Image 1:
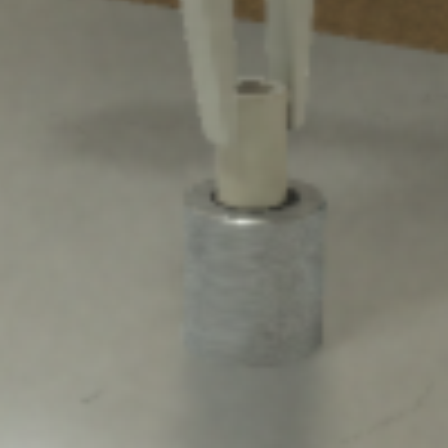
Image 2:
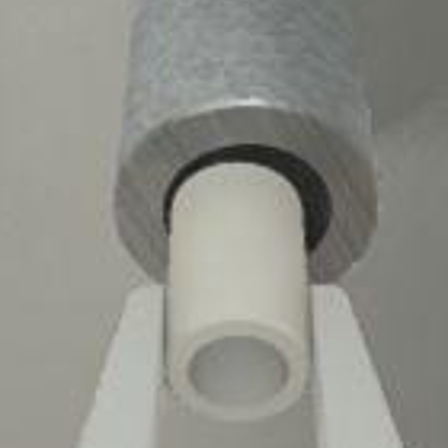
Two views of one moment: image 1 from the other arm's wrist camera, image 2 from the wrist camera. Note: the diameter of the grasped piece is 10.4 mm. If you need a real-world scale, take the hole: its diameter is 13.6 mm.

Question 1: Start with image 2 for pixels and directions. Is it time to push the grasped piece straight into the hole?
Yes. It's lined up and straight, so slide it straight in.

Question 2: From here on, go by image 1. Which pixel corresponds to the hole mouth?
(254,196)

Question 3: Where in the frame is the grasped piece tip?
(250,196)

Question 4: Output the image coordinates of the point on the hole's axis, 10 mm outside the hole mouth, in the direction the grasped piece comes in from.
(255,133)

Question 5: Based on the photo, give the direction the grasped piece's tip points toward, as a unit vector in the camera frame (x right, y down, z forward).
[-0.03, 0.95, 0.31]

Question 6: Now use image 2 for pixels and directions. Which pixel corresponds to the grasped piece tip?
(236,214)

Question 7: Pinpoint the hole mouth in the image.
(247,212)

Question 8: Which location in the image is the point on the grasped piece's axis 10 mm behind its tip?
(237,301)

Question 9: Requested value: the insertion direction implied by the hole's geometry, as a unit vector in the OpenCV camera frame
[0.00, -0.53, 0.85]

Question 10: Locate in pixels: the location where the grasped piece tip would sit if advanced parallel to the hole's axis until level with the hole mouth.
(236,213)

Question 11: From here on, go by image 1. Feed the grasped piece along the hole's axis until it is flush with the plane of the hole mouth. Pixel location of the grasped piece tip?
(250,197)
